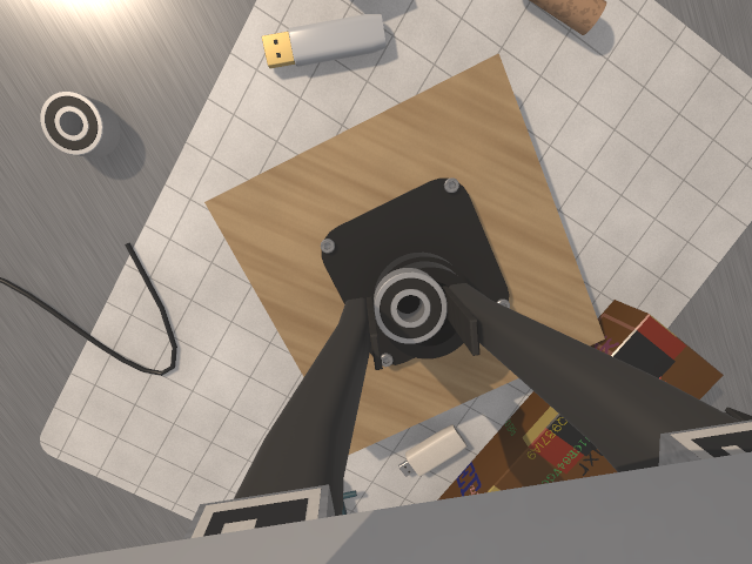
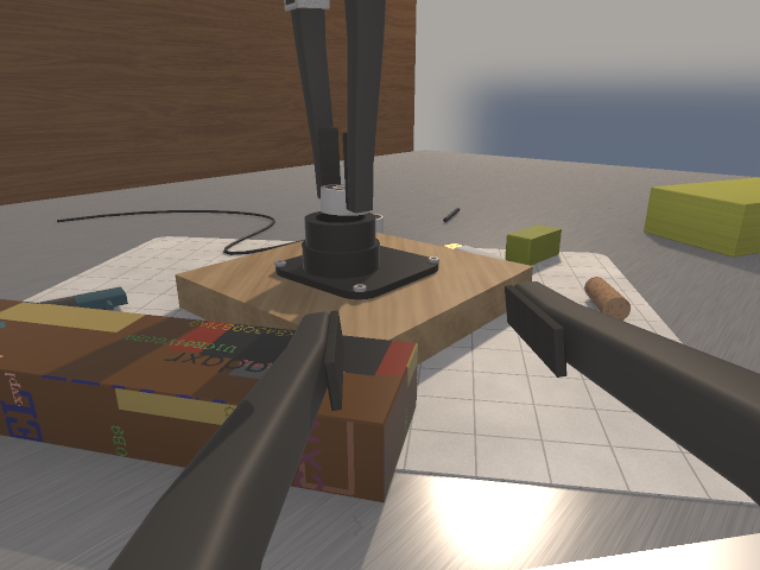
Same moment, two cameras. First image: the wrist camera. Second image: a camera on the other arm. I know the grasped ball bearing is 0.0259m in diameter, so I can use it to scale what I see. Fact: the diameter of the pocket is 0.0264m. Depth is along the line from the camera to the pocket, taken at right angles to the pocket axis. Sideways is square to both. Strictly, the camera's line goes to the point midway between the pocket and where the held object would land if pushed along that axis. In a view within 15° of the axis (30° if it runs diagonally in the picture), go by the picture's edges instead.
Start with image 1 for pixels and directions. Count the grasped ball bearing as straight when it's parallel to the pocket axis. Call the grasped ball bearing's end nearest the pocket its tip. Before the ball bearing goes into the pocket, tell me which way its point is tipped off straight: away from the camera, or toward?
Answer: Away

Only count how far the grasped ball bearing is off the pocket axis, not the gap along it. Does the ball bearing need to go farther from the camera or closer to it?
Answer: Farther from the camera, by 8.9 mm.

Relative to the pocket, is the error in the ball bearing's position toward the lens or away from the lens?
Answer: Toward the lens

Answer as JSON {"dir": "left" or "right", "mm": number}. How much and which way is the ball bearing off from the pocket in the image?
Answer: {"dir": "left", "mm": 5.1}

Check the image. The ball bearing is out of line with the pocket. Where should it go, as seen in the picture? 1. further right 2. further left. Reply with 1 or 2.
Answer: 1
